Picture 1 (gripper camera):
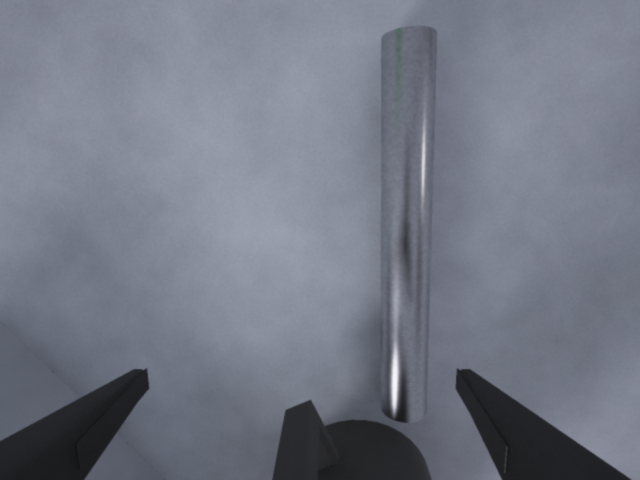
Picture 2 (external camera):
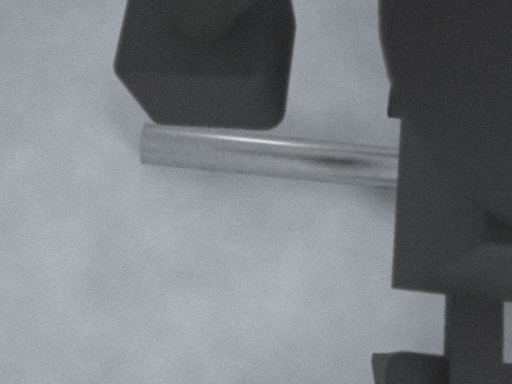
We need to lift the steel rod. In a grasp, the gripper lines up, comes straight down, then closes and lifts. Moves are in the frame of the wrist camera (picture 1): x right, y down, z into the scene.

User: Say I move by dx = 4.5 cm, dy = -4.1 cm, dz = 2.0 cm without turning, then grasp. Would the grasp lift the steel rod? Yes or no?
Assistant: No

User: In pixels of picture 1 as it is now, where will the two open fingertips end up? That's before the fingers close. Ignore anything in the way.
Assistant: [297, 246] and [561, 243]
